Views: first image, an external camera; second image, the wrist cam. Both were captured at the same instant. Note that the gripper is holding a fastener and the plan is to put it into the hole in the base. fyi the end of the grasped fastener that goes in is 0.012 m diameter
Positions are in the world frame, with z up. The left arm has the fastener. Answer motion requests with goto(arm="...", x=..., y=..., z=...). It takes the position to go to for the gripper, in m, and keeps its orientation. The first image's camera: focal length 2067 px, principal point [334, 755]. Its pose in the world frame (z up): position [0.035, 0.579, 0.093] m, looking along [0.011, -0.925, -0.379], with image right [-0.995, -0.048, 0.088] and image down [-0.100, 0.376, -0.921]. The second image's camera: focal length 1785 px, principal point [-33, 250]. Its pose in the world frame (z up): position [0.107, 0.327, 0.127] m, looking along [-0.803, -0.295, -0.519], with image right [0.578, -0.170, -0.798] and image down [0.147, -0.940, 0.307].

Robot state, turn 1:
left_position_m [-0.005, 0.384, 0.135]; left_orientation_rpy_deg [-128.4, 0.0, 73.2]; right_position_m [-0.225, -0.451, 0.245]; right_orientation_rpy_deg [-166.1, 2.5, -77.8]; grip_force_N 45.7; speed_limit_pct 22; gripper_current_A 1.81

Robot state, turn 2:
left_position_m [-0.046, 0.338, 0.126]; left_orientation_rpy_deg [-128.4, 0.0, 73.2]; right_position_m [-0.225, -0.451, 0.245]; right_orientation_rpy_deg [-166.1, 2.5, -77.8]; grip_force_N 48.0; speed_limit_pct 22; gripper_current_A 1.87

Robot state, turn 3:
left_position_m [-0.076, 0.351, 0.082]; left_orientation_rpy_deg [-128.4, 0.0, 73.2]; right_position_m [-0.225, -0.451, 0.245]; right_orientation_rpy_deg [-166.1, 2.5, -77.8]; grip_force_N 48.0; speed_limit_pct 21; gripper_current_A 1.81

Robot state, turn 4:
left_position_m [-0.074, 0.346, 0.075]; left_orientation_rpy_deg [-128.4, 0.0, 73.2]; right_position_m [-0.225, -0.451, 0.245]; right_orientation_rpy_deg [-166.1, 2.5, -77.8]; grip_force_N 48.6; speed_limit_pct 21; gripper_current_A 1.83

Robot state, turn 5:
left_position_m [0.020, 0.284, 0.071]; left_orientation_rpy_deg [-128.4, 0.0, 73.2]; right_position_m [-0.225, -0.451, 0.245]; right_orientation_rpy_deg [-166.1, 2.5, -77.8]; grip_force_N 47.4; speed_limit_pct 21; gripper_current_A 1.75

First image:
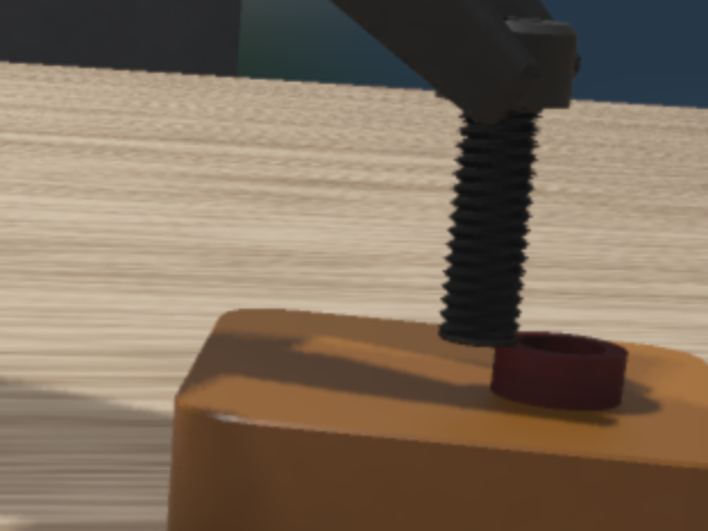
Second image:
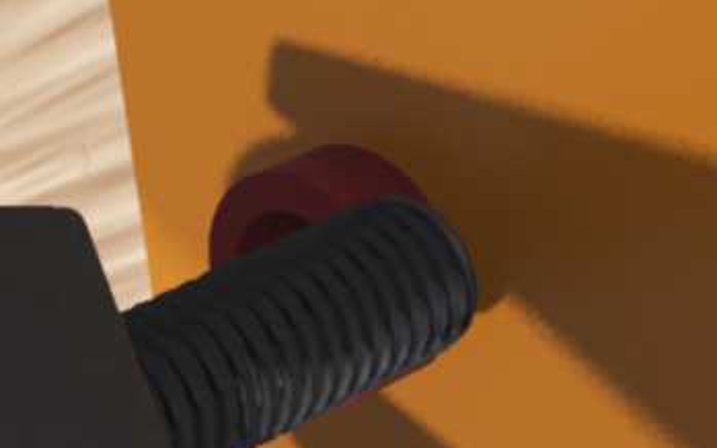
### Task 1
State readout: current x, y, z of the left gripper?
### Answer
[0.020, 0.284, 0.071]

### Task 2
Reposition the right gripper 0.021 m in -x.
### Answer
goto(arm="right", x=-0.246, y=-0.451, z=0.245)

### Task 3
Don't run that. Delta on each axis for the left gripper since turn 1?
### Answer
[0.025, -0.100, -0.064]
